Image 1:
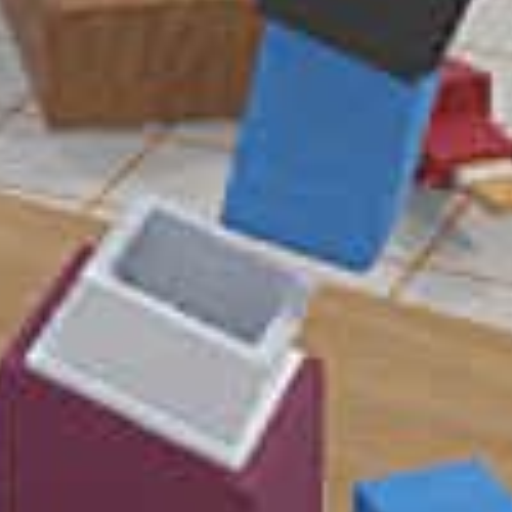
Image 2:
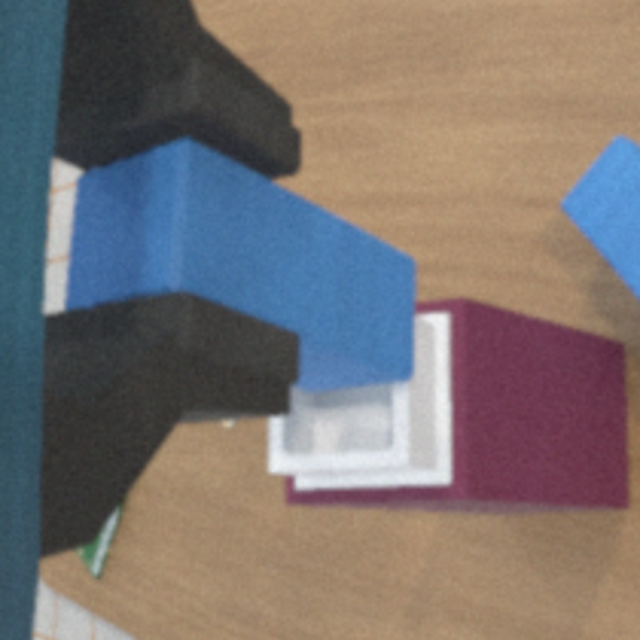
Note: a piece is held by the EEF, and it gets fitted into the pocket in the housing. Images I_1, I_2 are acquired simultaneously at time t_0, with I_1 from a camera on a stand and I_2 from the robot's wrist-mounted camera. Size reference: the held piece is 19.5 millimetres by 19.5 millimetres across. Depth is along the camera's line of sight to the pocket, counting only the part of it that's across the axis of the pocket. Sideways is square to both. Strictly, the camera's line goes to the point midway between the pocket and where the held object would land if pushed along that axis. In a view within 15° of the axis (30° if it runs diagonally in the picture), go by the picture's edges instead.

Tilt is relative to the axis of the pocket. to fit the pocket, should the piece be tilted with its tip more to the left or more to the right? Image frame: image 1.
left
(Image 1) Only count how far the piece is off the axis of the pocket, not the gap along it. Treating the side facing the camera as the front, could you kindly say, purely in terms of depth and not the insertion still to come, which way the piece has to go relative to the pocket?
Toward the front
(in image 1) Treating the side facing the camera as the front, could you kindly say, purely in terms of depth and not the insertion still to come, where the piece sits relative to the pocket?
Behind it
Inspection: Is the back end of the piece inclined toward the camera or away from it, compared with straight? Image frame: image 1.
The back end is inclined 4° away from the camera.
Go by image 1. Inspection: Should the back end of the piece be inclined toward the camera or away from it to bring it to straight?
The back end should be inclined 4° toward the camera.
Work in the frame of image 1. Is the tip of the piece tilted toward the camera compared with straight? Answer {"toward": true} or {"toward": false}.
{"toward": true}
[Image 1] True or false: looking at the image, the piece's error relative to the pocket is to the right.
True
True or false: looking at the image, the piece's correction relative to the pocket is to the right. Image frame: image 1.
False
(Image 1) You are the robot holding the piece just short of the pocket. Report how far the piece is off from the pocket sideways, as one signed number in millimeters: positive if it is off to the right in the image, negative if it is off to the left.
+9.2 mm
